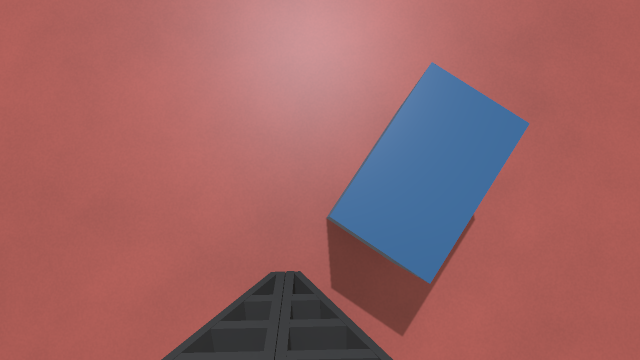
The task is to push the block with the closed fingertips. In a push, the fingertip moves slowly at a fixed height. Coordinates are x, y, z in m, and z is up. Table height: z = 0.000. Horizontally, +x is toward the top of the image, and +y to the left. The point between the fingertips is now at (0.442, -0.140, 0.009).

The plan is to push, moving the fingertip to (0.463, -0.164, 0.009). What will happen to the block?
It slides along with almost no turn.
